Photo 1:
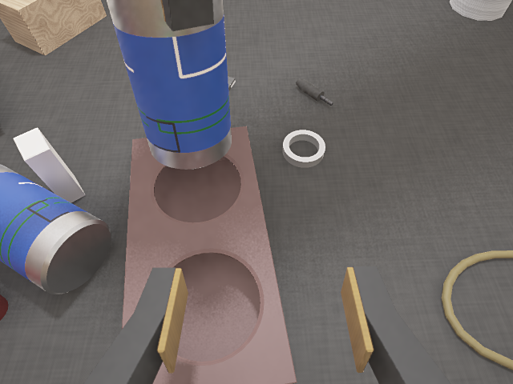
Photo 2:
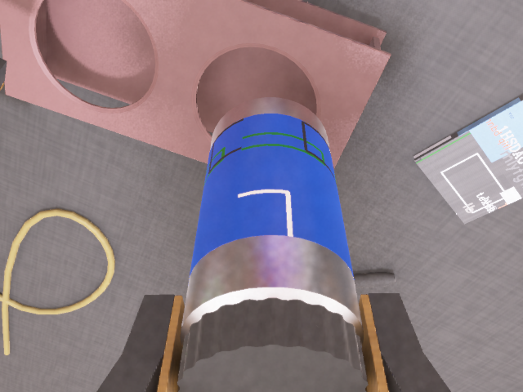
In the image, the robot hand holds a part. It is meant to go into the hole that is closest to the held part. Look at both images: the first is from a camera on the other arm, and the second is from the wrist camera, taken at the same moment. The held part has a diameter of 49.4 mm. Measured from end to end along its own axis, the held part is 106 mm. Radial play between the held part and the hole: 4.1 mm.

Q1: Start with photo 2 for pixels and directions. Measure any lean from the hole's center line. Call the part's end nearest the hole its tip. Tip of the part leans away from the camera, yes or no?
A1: No
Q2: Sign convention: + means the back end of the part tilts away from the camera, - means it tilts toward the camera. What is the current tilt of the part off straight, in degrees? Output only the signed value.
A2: +2
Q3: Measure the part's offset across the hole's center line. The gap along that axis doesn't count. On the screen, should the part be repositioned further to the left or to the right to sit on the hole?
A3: It should be repositioned further to the left.
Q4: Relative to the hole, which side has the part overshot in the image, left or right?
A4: Right
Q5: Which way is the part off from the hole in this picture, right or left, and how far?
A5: Right, 11.5 mm
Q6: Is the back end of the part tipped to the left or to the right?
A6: right
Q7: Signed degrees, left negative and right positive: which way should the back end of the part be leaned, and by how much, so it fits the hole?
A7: -10°
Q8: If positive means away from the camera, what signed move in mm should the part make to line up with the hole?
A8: -1.1 mm
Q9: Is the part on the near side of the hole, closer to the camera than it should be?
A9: No
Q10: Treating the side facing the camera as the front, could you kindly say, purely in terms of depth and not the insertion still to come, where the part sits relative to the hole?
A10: Behind it
